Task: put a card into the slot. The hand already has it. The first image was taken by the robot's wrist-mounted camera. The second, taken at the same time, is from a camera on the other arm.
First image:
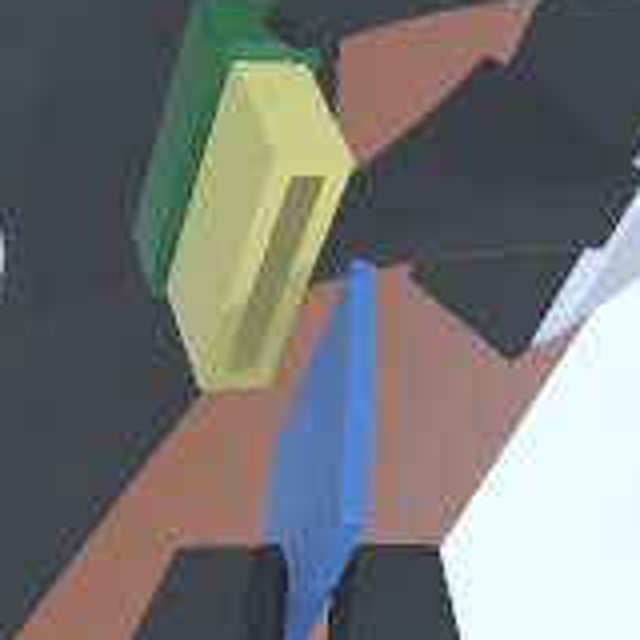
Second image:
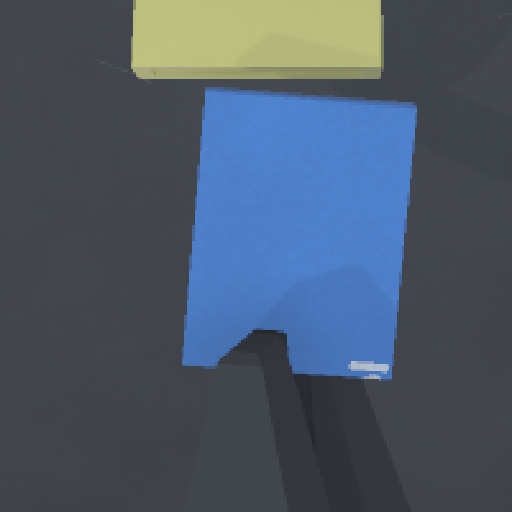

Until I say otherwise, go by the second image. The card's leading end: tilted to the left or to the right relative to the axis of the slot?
right
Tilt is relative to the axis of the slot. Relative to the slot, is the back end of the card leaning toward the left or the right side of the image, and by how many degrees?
Toward the left side, 4 degrees
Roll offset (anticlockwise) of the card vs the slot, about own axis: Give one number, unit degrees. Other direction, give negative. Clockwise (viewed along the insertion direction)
-3
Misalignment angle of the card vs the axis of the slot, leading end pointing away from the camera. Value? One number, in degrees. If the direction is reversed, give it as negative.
-23
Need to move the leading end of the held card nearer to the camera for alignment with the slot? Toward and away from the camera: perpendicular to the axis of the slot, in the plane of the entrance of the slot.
no
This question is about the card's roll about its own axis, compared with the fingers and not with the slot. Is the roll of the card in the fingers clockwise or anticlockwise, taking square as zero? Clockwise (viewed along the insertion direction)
clockwise
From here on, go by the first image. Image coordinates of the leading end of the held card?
(322, 358)
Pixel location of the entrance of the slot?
(270, 281)
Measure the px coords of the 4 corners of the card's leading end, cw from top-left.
(354, 256), (376, 263), (294, 448), (274, 443)
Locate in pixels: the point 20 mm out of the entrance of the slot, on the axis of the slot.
(338, 452)
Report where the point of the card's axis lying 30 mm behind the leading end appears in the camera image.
(304, 601)
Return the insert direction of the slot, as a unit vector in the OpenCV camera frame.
[-0.36, -0.84, 0.41]
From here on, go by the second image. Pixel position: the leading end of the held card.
(311, 96)
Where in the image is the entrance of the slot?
(258, 72)
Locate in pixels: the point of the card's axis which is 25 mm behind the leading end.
(292, 310)
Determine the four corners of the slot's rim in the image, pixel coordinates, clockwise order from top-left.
(151, 69), (364, 69), (363, 75), (154, 75)
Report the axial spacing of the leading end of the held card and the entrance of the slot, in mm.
3.9 mm
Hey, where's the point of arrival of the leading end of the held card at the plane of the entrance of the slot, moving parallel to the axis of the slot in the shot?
(311, 62)
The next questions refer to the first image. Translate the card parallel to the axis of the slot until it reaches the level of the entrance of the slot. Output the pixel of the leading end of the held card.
(309, 328)
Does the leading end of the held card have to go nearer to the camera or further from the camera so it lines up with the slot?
nearer
